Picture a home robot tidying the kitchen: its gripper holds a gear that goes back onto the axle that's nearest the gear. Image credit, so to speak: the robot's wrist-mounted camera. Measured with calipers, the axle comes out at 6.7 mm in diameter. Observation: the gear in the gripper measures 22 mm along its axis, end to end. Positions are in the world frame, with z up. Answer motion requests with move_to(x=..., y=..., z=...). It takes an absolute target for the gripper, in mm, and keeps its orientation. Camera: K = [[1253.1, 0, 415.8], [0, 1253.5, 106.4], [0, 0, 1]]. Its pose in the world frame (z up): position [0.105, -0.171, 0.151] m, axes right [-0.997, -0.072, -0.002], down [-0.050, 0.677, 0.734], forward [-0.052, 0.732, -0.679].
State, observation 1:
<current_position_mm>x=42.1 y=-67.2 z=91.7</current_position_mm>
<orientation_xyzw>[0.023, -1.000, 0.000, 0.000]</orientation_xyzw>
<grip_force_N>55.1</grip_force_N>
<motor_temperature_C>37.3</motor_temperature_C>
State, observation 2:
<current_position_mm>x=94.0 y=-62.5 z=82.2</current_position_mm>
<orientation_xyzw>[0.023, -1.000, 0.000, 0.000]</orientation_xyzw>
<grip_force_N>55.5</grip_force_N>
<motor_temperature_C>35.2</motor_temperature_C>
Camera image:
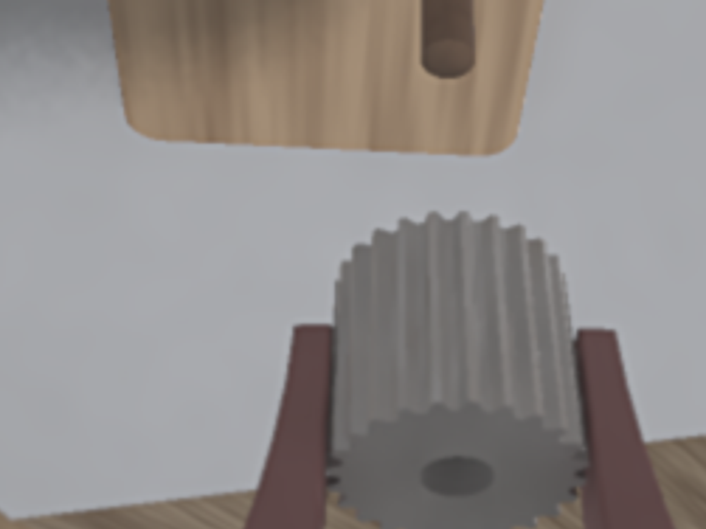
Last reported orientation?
[0.023, -1.000, 0.000, 0.000]
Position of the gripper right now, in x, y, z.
x=94.0 y=-62.5 z=82.2
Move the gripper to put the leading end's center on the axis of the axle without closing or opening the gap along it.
move_to(x=94.1, y=-66.1, z=82.2)
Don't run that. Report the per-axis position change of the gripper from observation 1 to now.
x=51.9 y=4.7 z=-9.5
